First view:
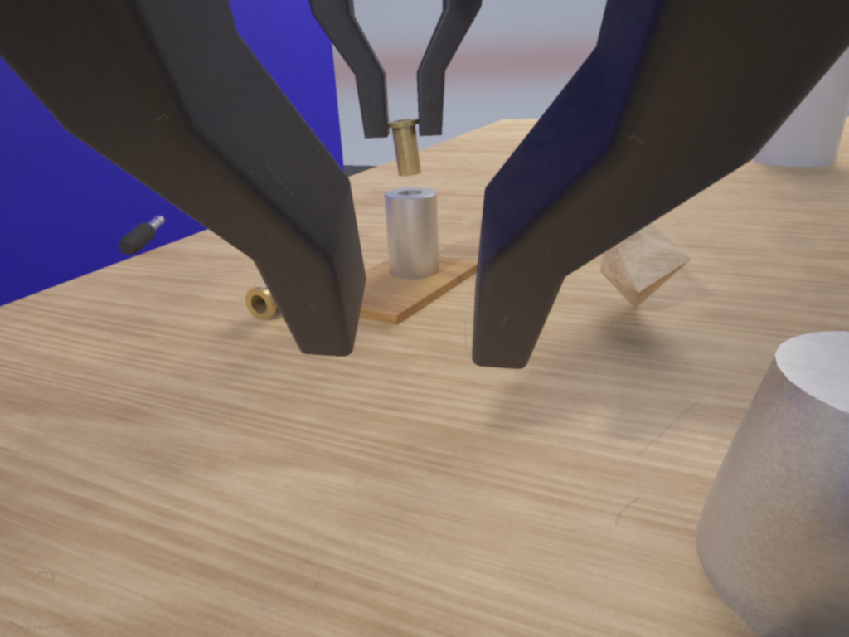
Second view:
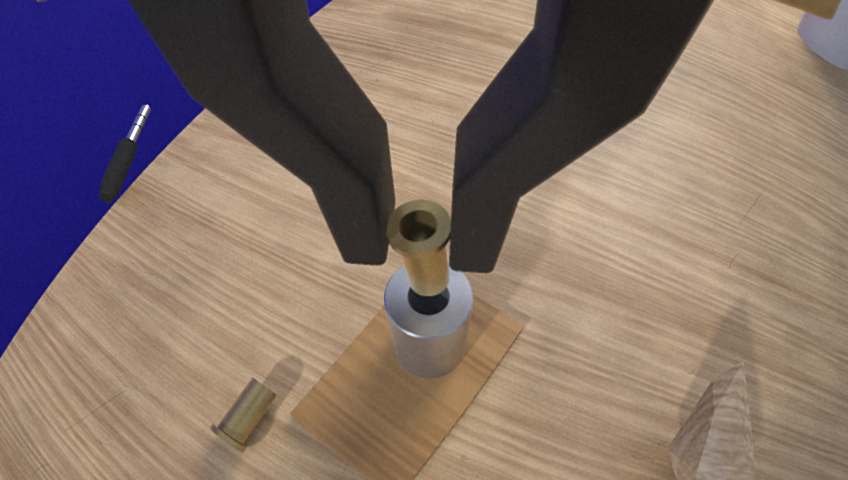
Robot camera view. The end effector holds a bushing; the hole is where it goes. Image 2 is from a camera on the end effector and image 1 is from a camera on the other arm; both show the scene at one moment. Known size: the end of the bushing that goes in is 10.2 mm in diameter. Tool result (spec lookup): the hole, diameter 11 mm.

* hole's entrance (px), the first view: (410, 192)
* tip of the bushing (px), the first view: (409, 173)
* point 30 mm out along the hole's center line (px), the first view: (406, 121)
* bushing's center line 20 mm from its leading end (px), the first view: (403, 126)
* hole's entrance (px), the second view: (428, 296)
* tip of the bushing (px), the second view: (429, 277)
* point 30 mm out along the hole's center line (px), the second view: (426, 231)
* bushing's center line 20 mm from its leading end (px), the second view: (419, 232)
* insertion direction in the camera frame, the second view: [0.01, 0.56, 0.83]
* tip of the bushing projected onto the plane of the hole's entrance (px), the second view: (429, 292)
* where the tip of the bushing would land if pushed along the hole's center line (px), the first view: (410, 192)
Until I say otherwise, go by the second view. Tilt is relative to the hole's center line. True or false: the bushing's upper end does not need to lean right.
false
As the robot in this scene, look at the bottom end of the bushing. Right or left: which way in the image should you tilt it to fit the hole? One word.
left
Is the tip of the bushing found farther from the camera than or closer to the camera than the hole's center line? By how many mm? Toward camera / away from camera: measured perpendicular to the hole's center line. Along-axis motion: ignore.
farther, 1.1 mm
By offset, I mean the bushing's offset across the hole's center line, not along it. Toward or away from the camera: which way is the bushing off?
Away from the camera
